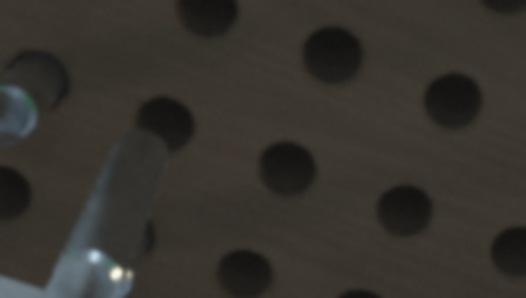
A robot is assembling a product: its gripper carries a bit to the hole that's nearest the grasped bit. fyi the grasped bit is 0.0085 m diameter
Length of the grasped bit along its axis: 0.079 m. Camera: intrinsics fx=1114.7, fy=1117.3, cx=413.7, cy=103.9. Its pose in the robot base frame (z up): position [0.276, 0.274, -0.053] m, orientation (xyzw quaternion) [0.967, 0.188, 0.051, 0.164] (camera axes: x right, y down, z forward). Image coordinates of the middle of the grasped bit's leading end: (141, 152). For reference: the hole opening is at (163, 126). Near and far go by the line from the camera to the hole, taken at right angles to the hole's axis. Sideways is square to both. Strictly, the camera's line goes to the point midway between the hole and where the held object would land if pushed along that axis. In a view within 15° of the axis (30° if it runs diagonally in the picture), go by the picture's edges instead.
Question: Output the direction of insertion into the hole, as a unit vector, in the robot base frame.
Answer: [0.00, 0.00, -1.00]
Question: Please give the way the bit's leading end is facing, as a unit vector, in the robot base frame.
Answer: [-0.03, 0.07, -1.00]
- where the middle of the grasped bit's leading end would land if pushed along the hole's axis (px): (163, 110)
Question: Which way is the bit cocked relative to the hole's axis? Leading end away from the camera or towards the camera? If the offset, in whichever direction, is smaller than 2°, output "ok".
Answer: towards
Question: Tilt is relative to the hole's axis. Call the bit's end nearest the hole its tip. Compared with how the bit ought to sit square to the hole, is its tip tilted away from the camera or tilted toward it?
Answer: Toward it
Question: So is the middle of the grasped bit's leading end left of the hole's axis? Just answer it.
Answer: yes
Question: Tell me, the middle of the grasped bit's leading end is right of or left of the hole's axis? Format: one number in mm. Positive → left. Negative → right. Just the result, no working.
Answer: 1.3
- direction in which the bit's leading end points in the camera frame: [-0.03, -0.41, 0.91]
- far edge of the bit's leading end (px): (132, 170)
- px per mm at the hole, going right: 6.1
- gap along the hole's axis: 18.6 mm
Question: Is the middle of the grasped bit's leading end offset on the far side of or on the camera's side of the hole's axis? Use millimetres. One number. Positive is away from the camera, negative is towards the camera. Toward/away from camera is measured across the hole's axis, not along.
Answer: -2.6
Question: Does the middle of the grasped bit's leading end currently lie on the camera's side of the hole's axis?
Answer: yes
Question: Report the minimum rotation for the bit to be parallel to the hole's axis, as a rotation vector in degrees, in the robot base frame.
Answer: [-4, -2, 0]
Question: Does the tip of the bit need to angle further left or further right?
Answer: Further right
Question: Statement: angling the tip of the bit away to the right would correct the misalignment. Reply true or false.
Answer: true
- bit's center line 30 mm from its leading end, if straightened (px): (95, 242)
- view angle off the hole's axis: 23.1°
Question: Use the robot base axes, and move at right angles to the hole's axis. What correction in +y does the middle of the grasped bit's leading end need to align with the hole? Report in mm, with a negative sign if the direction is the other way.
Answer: -2.7
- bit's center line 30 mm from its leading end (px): (97, 258)
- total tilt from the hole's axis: 4.4°
